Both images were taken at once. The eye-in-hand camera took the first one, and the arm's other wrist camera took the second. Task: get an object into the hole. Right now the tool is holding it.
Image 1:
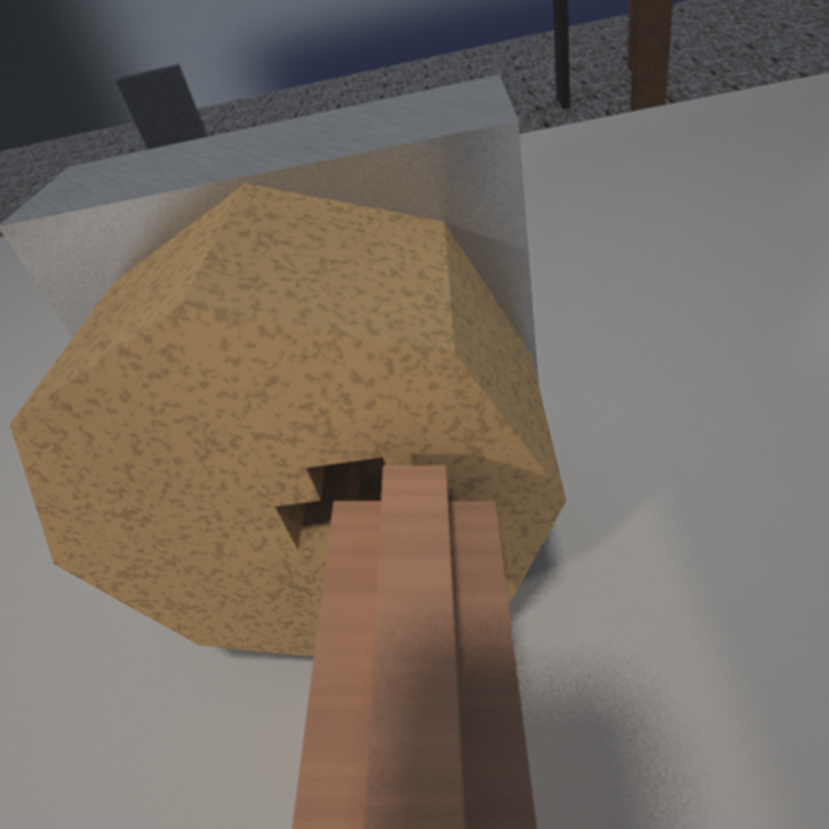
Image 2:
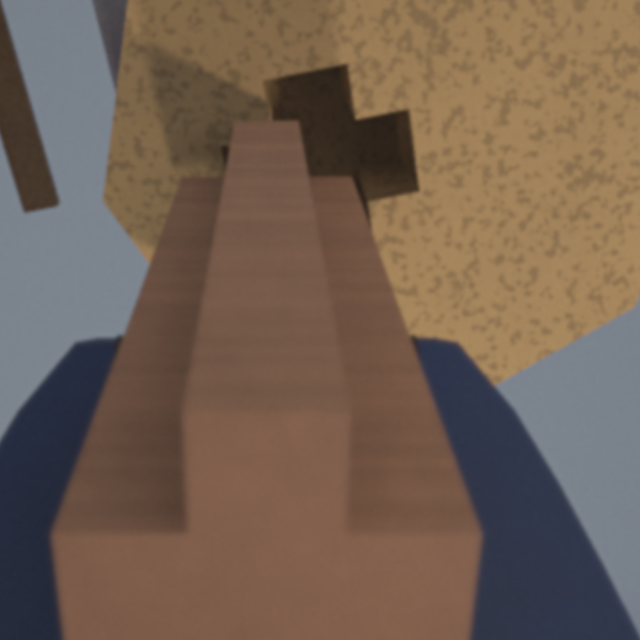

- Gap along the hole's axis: 5.1 mm
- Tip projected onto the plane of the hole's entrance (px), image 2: (266, 201)
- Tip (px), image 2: (266, 207)
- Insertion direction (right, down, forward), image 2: [0.00, -0.44, 0.90]
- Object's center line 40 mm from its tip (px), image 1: (414, 725)
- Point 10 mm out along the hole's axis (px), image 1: (363, 558)
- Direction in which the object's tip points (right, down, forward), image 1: [0.00, -0.66, 0.75]
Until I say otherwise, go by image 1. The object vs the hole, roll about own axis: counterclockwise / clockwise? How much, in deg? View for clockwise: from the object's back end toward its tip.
Clockwise, 11°
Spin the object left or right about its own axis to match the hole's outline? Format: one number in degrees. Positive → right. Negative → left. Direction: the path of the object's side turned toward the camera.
-11
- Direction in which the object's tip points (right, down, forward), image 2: [0.00, -0.44, 0.90]
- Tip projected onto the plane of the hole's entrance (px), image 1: (414, 500)
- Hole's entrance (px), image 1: (366, 519)
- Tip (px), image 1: (414, 520)
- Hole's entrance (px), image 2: (321, 169)
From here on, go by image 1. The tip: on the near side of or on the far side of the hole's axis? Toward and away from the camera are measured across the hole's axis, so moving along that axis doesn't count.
Near side
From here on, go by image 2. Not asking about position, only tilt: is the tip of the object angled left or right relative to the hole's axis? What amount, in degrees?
0°
